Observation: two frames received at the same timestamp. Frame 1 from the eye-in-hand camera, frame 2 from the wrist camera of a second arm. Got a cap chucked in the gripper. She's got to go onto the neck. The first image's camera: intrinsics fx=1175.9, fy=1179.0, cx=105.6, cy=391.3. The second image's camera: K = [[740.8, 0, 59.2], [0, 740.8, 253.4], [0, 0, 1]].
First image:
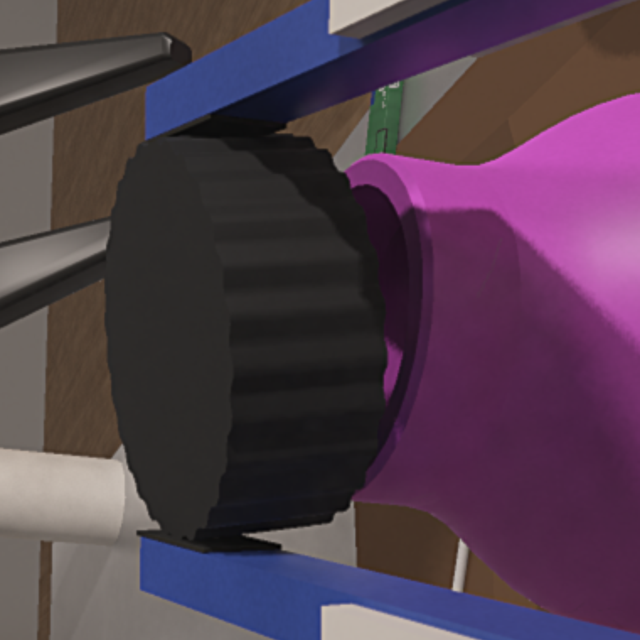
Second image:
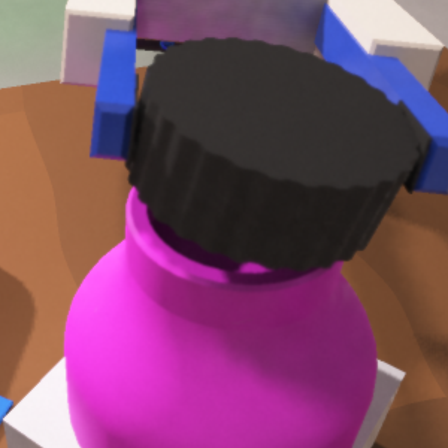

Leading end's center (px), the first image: (291, 331)
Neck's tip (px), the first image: (341, 326)
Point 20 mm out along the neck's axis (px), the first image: (213, 310)
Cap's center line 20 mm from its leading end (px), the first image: (162, 341)
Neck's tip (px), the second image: (236, 208)
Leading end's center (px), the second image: (248, 182)
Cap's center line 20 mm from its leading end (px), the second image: (279, 105)
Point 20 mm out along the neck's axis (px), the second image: (248, 137)
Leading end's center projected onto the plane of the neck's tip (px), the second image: (244, 208)
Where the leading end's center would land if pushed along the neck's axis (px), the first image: (340, 337)

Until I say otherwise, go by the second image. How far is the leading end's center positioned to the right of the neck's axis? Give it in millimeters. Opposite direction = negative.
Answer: 1.7

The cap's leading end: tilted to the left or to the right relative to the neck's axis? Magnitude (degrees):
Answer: Left, 10°

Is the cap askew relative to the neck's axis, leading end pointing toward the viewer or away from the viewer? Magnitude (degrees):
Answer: Toward, 4°

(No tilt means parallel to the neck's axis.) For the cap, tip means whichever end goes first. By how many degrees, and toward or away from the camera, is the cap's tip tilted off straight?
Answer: 4 degrees, toward the camera.

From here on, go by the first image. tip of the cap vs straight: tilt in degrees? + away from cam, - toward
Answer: +3°

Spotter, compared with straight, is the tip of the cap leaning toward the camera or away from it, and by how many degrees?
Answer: Away from the camera, 3°
